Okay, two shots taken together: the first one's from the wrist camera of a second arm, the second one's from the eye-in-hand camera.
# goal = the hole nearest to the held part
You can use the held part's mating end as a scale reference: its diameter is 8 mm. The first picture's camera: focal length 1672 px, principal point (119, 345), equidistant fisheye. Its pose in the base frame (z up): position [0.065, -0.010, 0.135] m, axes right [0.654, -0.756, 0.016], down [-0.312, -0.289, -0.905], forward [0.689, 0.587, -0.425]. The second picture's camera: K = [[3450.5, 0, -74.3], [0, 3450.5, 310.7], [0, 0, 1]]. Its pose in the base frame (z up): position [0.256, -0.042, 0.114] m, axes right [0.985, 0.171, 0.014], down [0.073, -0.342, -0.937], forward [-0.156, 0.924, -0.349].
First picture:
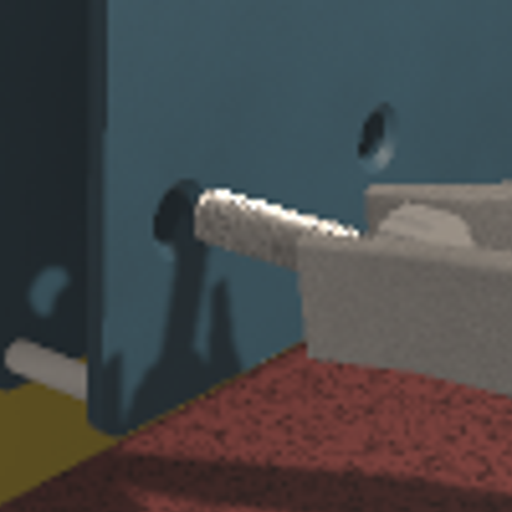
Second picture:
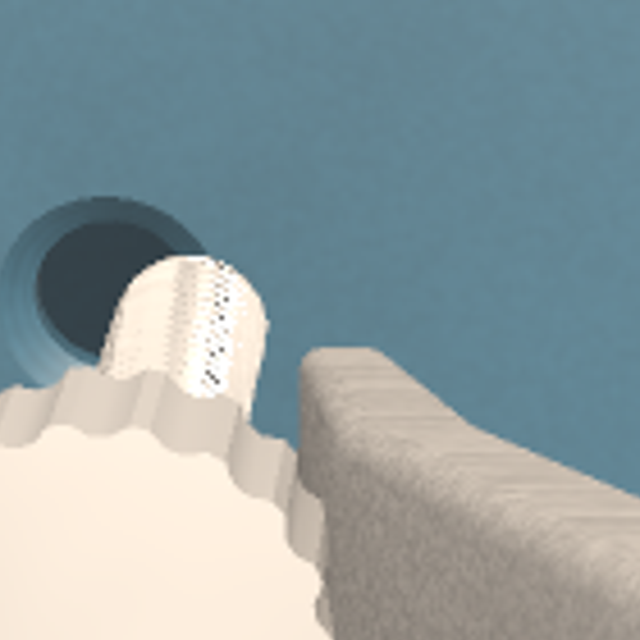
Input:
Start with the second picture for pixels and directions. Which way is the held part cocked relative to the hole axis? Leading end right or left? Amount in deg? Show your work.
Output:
Leading end at (191, 324)
30 mm back along its center line: (123, 561)
If it were straight, that would be at (123, 561)
The difference has a component of 0.0 px right
At about 22.95 px/mm, that's 0.0 / 22.95 = 0.0 mm
Its tail end leans asin(0.0 / 30) = 0° that way
Final answer: 0 degrees
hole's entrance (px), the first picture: (179, 219)
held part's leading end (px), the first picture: (209, 214)
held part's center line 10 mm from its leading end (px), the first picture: (265, 232)
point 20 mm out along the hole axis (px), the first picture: (295, 256)
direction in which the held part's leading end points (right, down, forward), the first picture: [-0.76, -0.29, 0.59]
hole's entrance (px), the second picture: (109, 305)
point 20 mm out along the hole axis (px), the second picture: (57, 449)
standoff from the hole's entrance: 1.7 mm
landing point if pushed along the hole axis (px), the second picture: (195, 312)
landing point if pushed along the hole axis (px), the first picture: (199, 211)

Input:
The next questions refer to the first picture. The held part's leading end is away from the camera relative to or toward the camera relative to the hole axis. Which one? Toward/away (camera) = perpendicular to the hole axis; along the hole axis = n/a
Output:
away

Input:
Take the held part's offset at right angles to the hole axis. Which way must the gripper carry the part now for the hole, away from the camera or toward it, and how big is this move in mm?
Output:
Toward the camera, 4.1 mm.
